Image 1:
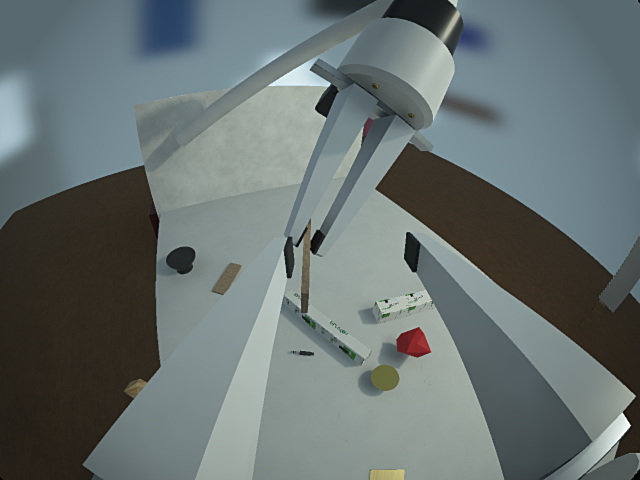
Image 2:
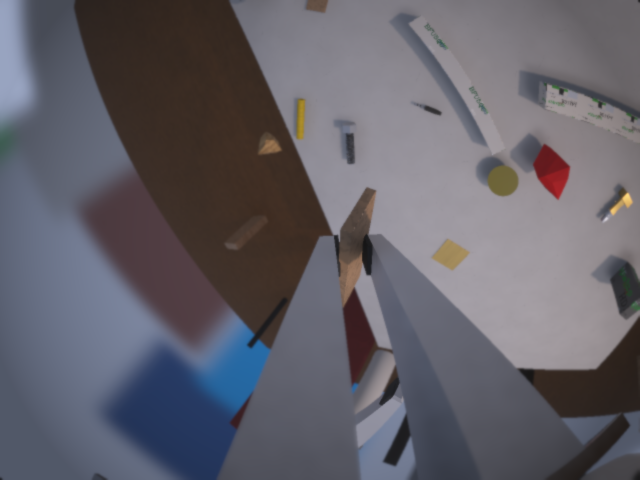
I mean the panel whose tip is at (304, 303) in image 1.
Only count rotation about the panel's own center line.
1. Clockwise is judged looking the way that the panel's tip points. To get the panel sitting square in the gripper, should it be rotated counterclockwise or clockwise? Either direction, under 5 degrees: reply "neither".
Counterclockwise
